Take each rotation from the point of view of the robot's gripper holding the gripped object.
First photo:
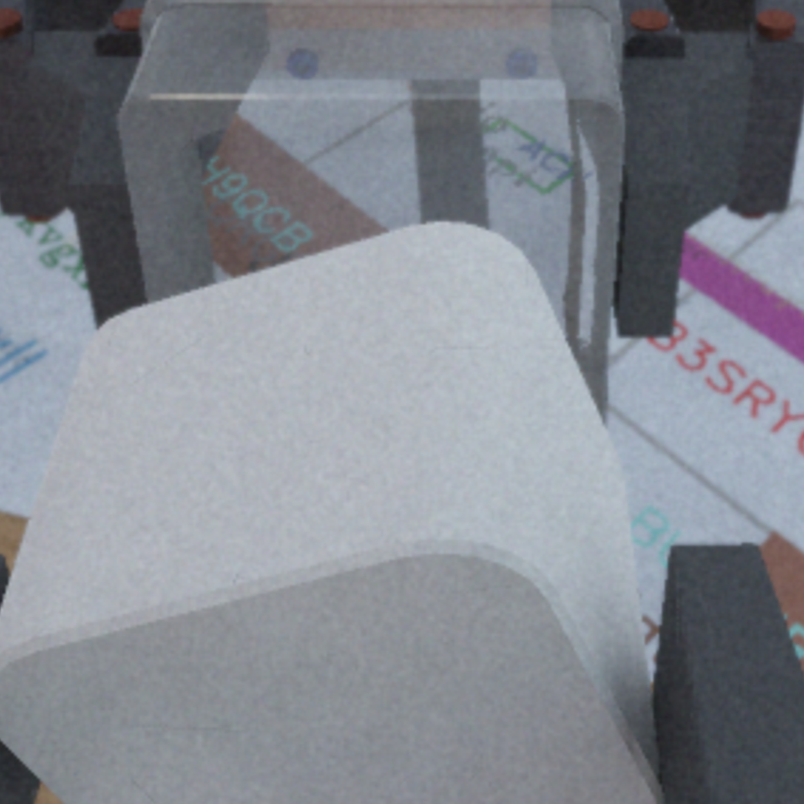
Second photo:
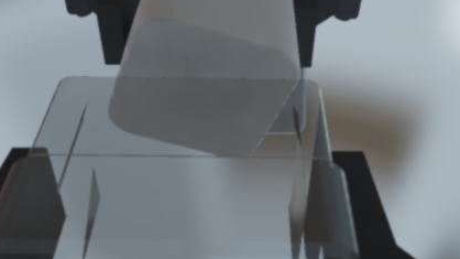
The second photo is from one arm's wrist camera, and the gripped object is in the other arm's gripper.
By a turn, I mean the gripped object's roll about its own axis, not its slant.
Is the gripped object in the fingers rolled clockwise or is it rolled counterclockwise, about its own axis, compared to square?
counterclockwise
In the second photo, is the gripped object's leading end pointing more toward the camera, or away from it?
toward
